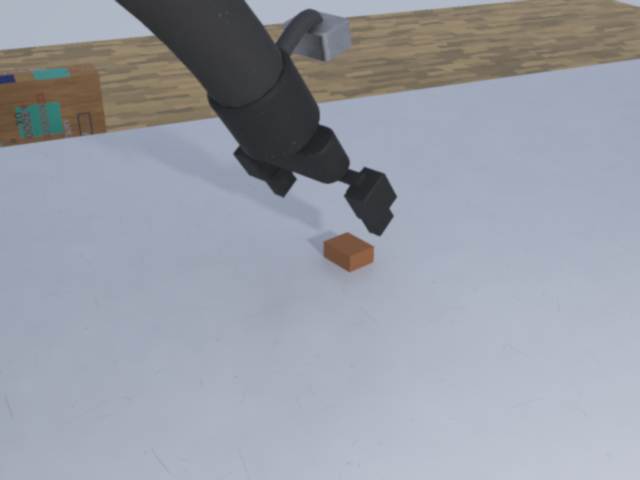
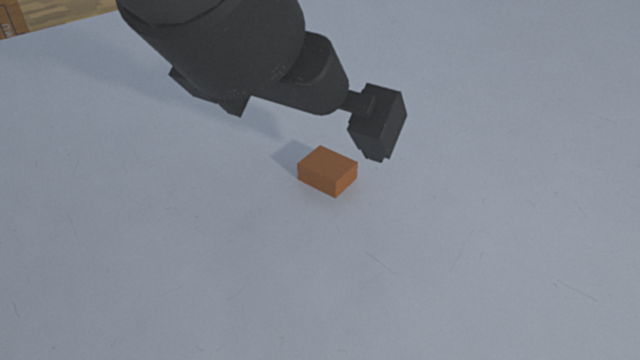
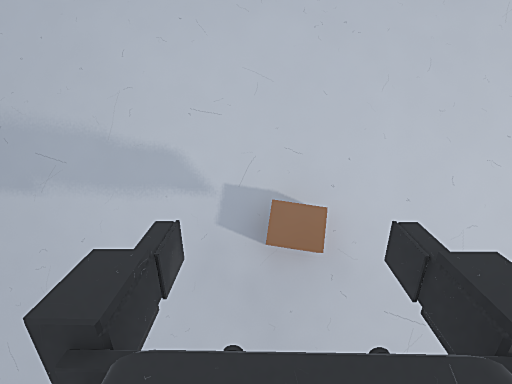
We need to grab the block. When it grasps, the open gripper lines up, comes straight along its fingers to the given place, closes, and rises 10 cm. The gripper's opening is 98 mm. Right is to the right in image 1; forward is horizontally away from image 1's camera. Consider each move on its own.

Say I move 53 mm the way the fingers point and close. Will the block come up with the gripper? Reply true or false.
true

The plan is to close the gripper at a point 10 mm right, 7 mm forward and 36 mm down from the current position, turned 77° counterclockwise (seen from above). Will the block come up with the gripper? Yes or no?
Yes

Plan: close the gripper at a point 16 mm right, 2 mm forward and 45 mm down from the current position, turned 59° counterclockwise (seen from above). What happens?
It's held firmly, and lifts cleanly.
